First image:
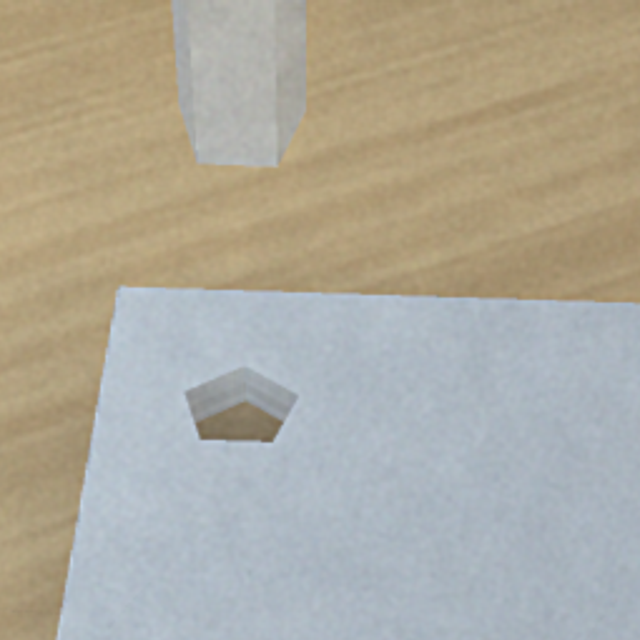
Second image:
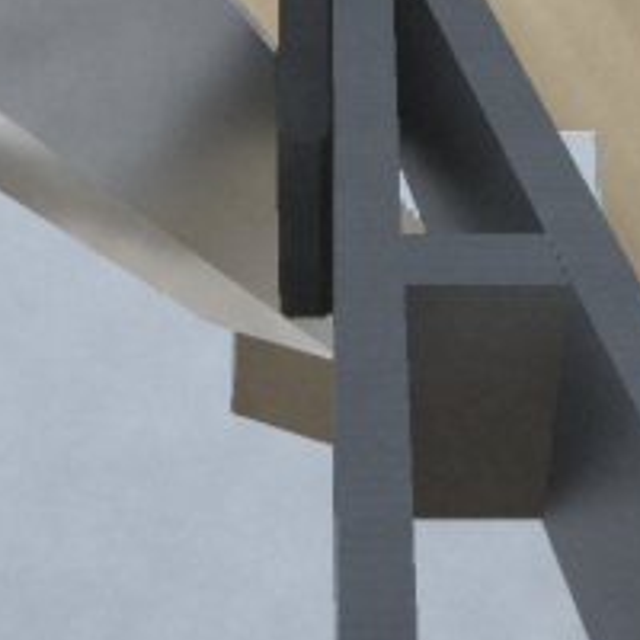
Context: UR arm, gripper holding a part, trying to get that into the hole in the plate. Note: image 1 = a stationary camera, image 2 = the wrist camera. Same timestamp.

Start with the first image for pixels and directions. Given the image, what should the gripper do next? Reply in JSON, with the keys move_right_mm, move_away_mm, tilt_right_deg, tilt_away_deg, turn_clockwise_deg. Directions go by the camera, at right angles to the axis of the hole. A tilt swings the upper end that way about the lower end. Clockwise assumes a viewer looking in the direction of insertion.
{"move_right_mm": -1.1, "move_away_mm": 0.1, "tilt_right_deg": 0, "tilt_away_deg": 13, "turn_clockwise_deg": 0}
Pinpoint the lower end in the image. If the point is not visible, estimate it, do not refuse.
(241, 125)
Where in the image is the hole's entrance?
(240, 406)
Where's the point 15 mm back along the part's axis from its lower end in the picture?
(237, 23)
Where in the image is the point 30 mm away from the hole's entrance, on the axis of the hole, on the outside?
(233, 203)
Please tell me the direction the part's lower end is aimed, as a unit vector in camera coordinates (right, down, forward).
[0.01, 0.49, 0.87]
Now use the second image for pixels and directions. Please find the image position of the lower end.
(310, 246)
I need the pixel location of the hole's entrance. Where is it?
(312, 354)
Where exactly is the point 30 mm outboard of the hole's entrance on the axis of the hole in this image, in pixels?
(310, 266)
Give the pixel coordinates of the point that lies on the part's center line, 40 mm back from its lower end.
(82, 43)
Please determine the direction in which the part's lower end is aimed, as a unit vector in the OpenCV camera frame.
[0.22, 0.27, 0.94]
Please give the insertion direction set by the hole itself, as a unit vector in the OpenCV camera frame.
[0.00, 0.30, 0.96]
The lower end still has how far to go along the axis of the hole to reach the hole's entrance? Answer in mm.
40 mm
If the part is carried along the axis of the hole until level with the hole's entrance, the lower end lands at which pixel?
(312, 370)
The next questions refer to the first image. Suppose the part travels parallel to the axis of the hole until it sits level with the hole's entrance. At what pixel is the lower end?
(249, 406)
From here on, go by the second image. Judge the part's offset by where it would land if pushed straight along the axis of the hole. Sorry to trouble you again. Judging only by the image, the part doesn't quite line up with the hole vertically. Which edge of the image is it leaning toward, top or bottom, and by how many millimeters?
Bottom, 1 mm
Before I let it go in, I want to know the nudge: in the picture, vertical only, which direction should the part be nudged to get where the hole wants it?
Up
